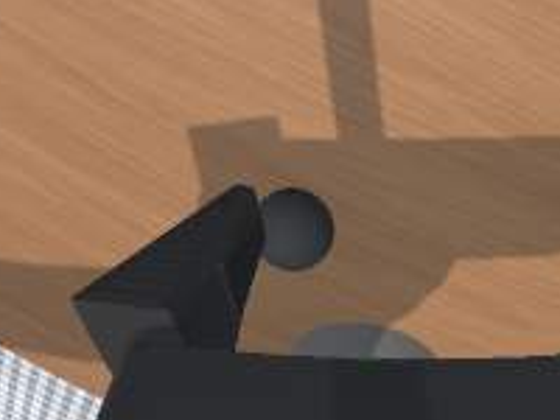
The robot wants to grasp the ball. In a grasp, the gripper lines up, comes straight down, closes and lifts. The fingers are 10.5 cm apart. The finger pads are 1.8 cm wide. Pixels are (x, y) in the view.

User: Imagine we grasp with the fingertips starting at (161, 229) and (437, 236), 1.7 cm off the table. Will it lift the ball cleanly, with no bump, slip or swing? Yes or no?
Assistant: Yes
